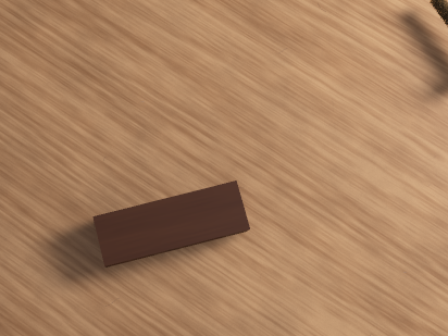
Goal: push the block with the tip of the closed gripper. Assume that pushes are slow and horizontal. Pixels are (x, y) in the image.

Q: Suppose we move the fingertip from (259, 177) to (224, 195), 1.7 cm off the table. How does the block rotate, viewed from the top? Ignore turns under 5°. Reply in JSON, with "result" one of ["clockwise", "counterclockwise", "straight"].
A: {"result": "straight"}
